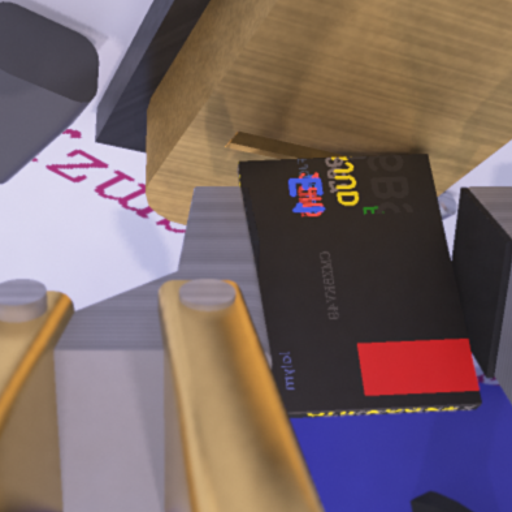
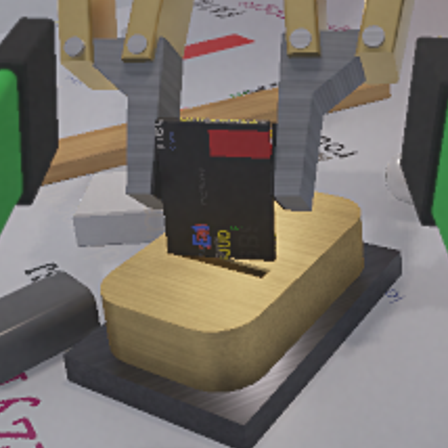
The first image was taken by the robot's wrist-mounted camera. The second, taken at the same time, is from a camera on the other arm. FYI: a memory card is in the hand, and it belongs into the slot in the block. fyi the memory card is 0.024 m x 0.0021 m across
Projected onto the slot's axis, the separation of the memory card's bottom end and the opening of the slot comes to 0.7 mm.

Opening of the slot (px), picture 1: (322, 159)
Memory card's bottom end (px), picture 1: (331, 160)
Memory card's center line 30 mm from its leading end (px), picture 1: (367, 394)
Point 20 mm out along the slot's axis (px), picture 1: (337, 304)
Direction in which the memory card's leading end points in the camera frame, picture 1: [-0.05, -0.87, 0.49]
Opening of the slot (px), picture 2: (216, 260)
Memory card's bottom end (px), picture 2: (221, 256)
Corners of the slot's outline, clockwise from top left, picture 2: (168, 251), (176, 246), (268, 270), (261, 276)
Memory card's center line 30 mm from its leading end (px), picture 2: (212, 129)
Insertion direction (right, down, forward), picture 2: [0.10, 0.94, 0.32]
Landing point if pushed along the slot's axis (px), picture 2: (222, 258)
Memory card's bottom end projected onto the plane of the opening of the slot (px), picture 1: (331, 155)
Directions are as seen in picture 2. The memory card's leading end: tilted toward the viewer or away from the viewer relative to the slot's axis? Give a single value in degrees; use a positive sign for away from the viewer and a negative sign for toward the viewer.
+2
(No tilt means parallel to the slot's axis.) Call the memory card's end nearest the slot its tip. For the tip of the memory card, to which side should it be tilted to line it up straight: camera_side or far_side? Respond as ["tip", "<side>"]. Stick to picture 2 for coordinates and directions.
["tip", "camera_side"]
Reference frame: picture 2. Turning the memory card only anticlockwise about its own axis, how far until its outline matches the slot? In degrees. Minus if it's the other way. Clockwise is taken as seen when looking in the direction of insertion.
-21
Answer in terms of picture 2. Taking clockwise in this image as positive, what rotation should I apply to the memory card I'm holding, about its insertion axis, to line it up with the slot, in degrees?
+21°
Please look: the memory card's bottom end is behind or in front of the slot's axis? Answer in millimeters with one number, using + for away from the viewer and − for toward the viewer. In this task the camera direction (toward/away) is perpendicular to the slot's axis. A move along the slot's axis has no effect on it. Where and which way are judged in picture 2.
+0.6
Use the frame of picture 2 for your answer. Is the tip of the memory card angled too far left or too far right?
Too far left
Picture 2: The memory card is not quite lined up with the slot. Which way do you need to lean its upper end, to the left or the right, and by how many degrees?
To the left, 2°
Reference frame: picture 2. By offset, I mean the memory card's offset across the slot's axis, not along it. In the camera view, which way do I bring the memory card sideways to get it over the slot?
To the left
